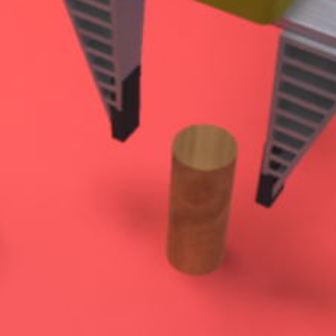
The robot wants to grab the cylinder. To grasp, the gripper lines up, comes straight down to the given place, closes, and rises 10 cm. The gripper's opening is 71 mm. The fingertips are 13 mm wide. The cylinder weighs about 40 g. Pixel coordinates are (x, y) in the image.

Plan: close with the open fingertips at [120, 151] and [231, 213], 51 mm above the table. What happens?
It's held firmly, and lifts cleanly.
